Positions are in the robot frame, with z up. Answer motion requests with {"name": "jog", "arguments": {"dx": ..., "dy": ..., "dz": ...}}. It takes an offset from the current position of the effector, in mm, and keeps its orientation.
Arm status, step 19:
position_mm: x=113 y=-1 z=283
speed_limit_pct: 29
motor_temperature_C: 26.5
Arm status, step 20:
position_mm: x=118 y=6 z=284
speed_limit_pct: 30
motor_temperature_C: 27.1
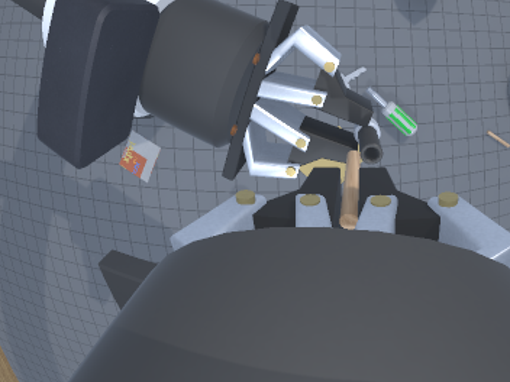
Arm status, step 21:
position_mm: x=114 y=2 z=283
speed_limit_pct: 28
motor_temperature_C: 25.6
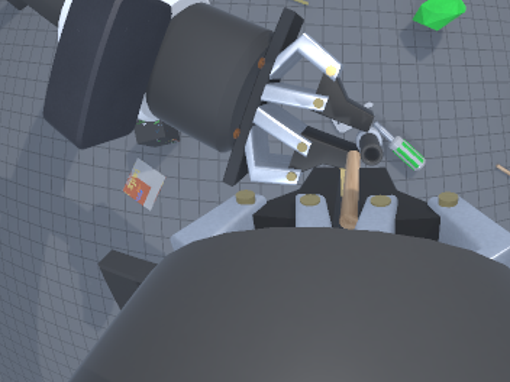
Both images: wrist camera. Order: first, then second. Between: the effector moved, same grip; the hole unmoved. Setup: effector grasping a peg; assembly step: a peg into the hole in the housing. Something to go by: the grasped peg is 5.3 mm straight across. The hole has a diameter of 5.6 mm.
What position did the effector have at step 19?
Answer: x=113 y=-1 z=283

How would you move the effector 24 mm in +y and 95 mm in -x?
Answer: {"name": "jog", "arguments": {"dx": -95, "dy": 24, "dz": 0}}
